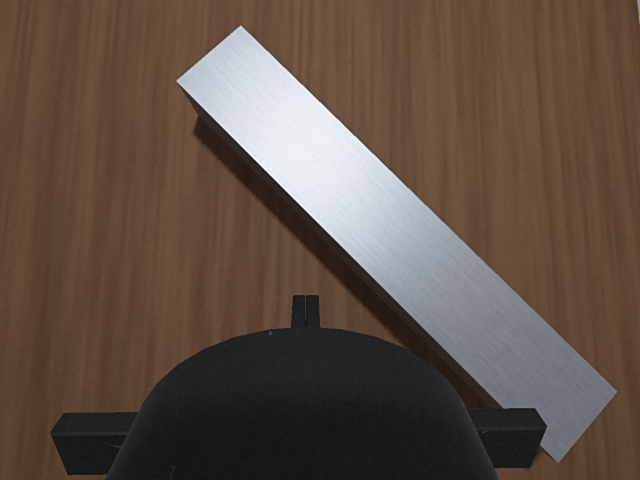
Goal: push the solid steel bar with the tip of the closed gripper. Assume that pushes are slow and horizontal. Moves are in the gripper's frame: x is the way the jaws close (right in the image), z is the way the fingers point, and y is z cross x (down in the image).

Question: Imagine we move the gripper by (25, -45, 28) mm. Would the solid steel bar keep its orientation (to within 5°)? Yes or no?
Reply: No

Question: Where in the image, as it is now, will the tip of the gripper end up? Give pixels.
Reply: (369, 169)

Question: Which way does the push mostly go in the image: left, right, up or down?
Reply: up

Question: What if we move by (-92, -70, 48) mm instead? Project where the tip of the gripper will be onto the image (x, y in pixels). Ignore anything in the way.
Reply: (80, 92)
